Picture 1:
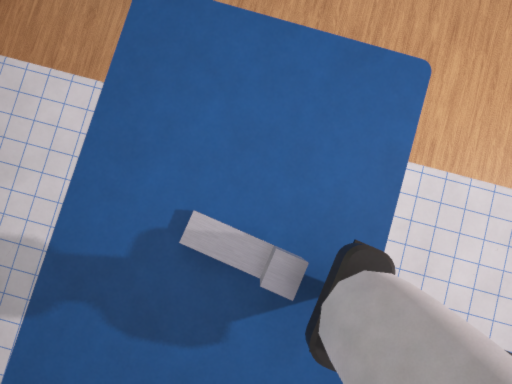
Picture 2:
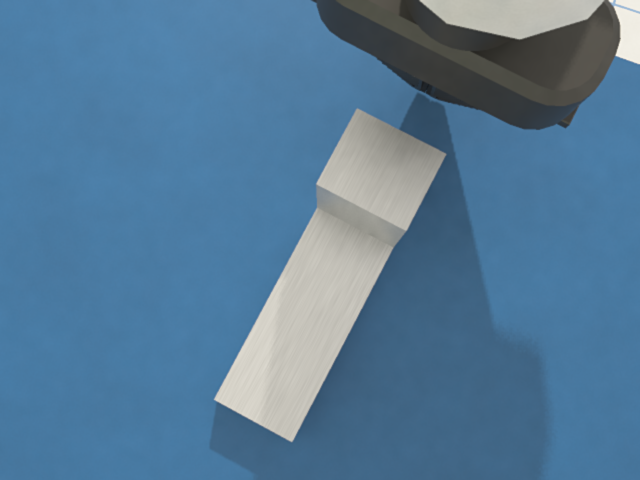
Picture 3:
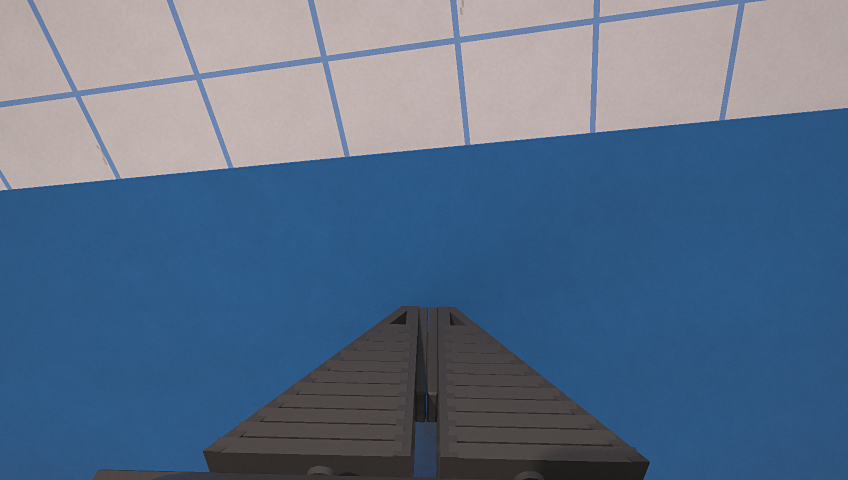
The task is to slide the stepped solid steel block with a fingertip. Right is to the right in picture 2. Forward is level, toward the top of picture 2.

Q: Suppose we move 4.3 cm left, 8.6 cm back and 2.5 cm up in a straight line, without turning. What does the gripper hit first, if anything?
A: The stepped solid steel block
